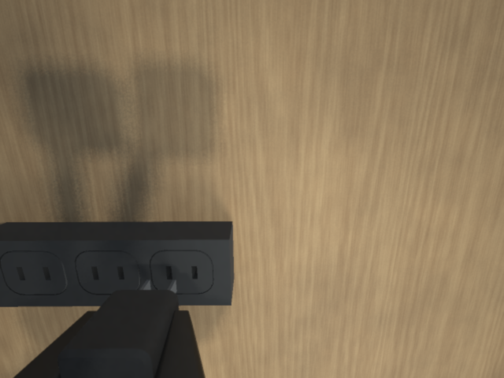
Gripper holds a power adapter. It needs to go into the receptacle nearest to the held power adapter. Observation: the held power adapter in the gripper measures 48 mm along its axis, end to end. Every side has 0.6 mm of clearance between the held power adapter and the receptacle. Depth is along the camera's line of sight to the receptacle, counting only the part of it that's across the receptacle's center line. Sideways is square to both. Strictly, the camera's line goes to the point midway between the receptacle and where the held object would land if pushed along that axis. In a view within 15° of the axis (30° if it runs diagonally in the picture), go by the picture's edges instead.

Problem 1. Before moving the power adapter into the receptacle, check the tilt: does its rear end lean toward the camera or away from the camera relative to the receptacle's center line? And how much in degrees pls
toward, 2.1°
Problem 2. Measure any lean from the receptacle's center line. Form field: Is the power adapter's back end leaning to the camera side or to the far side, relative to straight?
The back end leans 2.1° to the camera side.
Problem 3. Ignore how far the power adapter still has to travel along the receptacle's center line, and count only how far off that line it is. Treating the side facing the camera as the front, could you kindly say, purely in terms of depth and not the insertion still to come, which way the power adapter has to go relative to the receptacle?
Toward the front
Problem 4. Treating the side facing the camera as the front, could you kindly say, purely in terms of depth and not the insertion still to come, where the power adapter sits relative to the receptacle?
Behind it
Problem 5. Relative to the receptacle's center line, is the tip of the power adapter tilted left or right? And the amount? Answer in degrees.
right, 1.0°
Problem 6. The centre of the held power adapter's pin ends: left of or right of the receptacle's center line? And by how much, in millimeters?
left, 6 mm
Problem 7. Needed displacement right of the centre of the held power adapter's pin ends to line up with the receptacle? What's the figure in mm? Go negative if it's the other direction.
6
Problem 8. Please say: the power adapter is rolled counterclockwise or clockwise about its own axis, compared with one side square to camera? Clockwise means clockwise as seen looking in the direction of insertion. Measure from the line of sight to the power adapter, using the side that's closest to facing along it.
counterclockwise
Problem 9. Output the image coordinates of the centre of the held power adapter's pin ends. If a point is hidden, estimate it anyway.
[162, 285]
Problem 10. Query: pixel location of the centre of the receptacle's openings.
[181, 272]
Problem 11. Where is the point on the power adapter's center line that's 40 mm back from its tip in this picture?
[119, 357]
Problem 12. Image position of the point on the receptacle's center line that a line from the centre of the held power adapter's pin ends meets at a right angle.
[180, 275]
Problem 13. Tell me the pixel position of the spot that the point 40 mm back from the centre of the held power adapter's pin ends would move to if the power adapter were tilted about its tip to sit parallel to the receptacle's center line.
[120, 361]
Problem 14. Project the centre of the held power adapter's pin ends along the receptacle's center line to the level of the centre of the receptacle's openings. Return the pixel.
[163, 282]
